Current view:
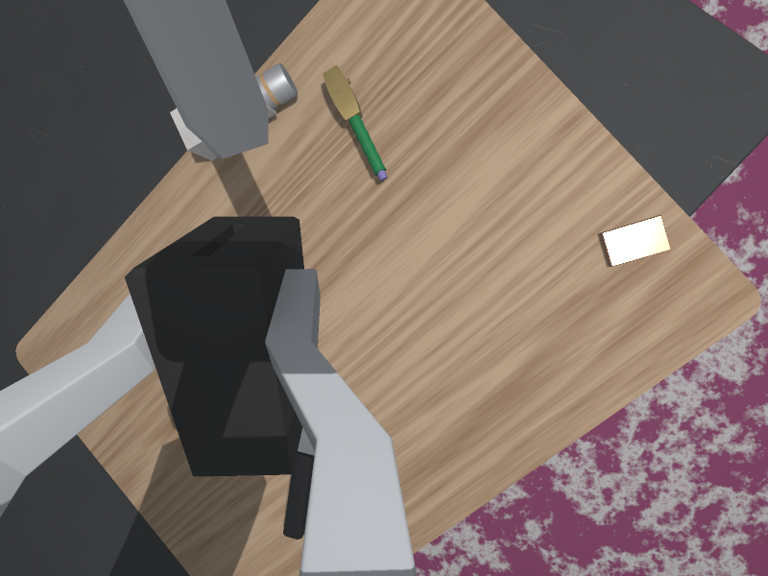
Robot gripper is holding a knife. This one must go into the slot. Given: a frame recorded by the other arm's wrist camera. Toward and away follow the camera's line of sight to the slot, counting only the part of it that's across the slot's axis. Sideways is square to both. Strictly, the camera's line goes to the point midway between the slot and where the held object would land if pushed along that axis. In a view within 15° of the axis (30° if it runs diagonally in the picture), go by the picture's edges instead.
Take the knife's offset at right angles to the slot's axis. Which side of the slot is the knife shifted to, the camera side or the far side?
The camera side, 9.6 mm.

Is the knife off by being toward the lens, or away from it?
Toward the lens, 9.6 mm.

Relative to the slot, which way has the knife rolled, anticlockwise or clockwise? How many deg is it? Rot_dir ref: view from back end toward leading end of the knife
24 degrees clockwise

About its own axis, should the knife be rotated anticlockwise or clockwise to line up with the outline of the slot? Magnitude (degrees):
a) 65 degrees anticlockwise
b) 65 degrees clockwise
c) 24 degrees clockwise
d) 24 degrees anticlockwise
d

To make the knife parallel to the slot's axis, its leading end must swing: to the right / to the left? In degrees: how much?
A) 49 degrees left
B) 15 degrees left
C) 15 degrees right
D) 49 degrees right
B

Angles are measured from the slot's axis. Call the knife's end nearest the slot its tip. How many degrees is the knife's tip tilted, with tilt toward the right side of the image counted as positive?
15°

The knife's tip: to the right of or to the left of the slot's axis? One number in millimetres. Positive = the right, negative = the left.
+10.0

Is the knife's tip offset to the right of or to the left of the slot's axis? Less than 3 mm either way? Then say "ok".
Right
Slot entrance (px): (222, 238)
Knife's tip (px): (246, 151)
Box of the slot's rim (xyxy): [190, 224, 246, 256]
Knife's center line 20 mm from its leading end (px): (207, 60)
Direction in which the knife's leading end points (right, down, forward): [0.28, 0.86, 0.44]
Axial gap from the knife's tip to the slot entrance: 24.4 mm
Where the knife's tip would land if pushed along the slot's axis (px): (261, 243)
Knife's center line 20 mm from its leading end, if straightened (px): (232, 56)
